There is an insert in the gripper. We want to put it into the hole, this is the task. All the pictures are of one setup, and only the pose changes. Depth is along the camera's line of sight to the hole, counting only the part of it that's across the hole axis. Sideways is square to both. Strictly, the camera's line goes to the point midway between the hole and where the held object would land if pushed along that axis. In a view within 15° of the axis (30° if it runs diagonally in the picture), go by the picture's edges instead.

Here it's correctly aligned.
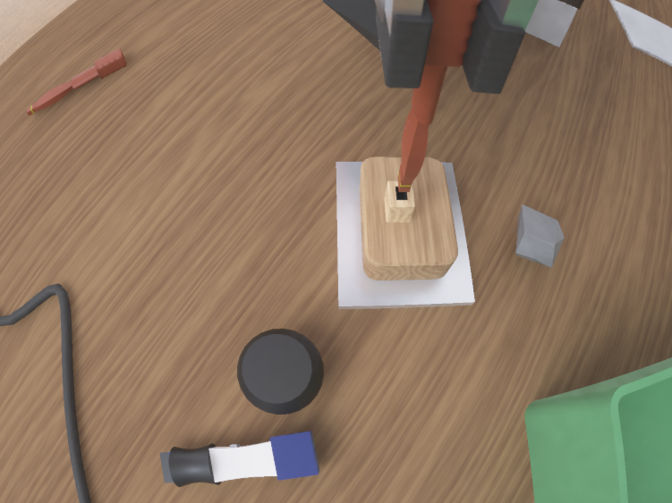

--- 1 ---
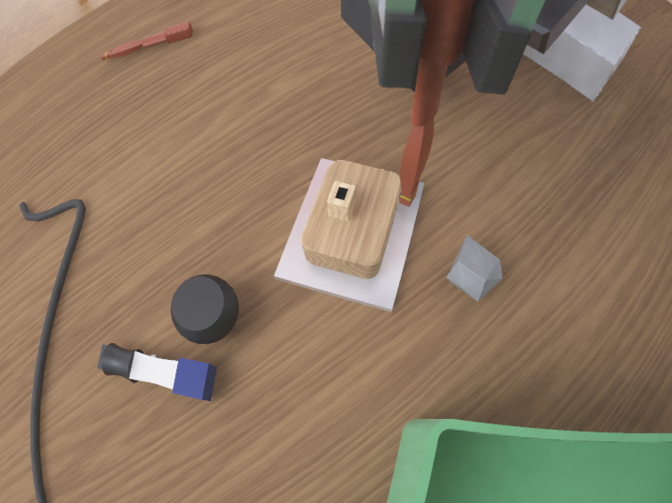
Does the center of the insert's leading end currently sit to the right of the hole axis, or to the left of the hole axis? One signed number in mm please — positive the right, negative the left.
21.5
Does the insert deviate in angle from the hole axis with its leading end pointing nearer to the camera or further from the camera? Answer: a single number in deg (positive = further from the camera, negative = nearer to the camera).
-6
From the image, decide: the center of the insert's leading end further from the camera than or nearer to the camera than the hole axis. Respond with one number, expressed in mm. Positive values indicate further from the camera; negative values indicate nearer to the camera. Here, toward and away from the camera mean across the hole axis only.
-13.0
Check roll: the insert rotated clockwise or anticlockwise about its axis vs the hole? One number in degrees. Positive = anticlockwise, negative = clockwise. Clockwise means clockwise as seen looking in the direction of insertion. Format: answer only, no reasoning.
-13
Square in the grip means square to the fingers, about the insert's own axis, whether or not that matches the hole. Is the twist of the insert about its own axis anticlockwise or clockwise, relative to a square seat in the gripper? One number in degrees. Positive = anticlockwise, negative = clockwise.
-31
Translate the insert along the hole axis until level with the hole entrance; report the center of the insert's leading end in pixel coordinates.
(400, 230)
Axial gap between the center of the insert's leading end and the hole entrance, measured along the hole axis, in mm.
20.3 mm

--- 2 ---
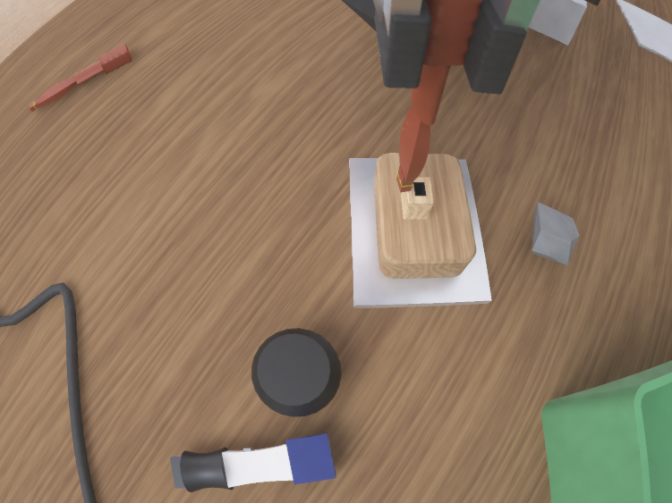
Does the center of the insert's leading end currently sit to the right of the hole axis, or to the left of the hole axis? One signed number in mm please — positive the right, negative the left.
-5.1
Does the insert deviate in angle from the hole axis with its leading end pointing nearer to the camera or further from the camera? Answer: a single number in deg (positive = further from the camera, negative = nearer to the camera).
0
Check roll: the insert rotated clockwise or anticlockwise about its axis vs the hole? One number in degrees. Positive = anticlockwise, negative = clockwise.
9
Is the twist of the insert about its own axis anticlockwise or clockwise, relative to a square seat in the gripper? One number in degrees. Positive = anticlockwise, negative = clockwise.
9
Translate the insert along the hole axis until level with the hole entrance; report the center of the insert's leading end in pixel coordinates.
(402, 187)
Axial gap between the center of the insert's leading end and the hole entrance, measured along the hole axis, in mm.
1.1 mm

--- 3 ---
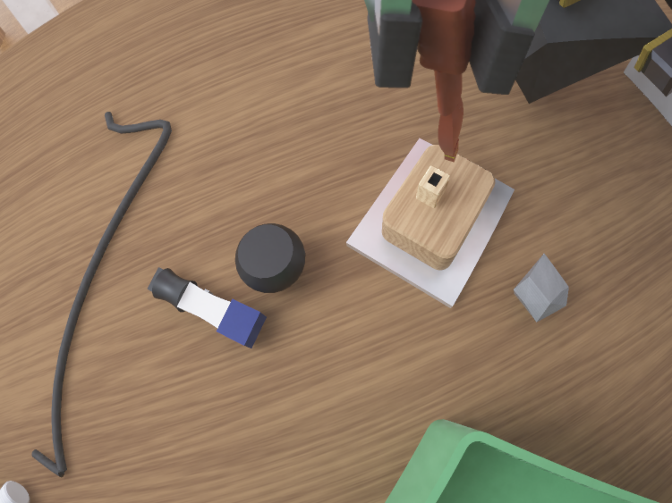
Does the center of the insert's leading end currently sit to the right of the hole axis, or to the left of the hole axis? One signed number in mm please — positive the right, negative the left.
3.0
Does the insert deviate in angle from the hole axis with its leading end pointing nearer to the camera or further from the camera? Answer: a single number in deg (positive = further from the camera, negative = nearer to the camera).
12
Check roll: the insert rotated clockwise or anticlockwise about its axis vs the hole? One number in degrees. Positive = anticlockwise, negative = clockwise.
9
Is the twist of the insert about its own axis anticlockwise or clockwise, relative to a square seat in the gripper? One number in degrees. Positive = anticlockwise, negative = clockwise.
-24
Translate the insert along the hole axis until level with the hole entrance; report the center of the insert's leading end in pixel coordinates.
(443, 179)
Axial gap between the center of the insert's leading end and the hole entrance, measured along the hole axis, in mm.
16.0 mm

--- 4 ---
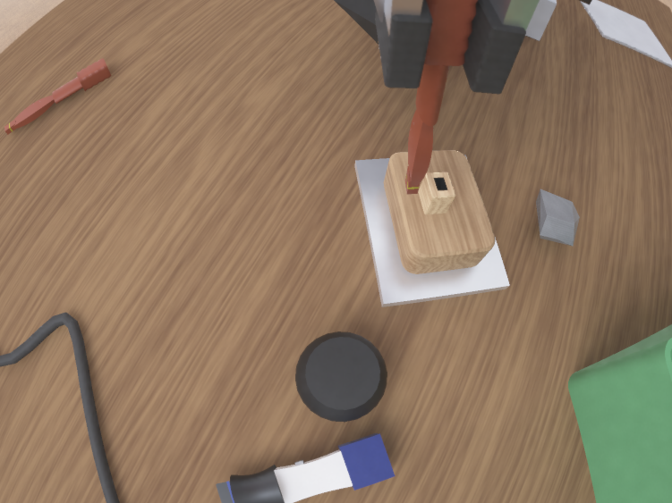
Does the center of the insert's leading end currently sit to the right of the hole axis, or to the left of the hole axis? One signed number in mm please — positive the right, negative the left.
-8.0
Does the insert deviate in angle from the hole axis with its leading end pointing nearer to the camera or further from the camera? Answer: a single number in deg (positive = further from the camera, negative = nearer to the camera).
3
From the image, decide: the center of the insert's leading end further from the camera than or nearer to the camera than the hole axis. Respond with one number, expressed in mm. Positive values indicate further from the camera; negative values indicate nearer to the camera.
-7.8
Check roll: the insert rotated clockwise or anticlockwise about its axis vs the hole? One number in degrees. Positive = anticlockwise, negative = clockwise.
-7
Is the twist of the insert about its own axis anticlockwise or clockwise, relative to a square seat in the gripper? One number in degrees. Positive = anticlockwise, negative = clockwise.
0
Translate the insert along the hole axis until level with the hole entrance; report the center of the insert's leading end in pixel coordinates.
(409, 191)
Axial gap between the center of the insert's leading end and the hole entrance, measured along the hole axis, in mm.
2.3 mm

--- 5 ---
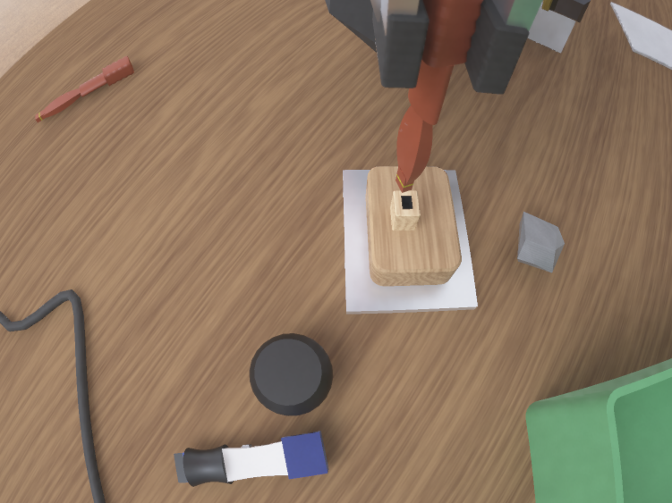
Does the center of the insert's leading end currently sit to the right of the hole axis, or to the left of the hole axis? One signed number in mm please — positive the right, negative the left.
-2.4
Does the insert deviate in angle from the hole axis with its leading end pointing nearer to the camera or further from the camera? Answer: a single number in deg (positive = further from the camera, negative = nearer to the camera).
0
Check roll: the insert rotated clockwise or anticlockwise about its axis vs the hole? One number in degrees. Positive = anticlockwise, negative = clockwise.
19
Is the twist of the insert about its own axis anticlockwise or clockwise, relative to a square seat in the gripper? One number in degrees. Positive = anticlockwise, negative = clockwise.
19
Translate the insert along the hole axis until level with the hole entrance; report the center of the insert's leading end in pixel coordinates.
(399, 201)
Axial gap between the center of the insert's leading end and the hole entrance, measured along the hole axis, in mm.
9.5 mm

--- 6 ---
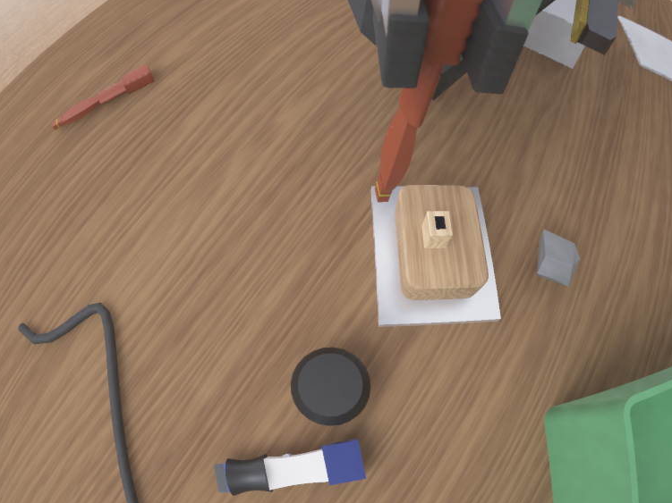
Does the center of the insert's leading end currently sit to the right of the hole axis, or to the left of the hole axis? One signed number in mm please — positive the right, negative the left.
-20.5
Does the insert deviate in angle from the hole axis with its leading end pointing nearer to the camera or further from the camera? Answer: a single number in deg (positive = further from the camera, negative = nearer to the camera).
-7
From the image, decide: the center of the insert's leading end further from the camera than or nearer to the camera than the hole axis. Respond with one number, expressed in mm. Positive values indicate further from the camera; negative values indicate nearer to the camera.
-8.5
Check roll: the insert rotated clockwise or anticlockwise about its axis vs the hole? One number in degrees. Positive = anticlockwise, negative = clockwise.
6
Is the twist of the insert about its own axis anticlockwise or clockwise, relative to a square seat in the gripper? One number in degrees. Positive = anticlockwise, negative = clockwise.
6
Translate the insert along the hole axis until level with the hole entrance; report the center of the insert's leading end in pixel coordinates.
(376, 223)
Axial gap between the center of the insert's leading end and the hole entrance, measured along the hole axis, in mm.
18.0 mm

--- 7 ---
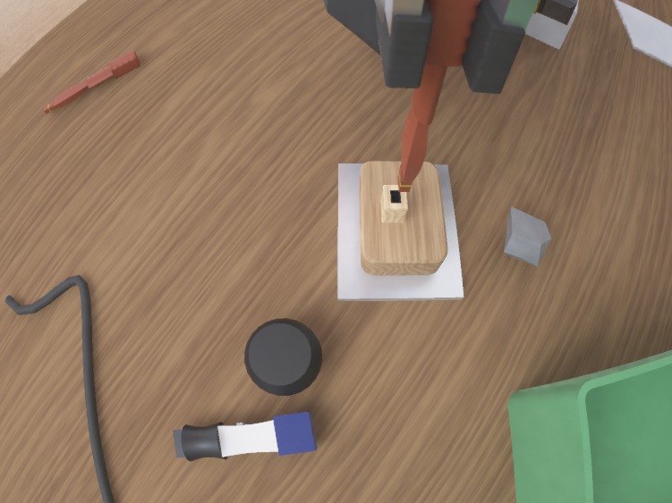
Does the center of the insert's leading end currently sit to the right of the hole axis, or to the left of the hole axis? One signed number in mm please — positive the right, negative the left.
1.6
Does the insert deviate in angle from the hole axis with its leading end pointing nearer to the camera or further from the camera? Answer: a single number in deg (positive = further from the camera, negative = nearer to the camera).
-2
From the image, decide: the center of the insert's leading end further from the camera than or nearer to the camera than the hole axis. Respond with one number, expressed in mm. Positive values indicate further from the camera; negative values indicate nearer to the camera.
-4.2
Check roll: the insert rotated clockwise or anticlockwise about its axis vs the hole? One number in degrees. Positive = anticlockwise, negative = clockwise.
1
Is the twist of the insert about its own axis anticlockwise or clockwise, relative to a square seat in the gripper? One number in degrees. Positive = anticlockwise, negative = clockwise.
0
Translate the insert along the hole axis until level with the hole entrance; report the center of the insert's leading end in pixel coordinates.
(397, 208)
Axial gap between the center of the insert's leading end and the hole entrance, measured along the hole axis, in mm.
14.8 mm
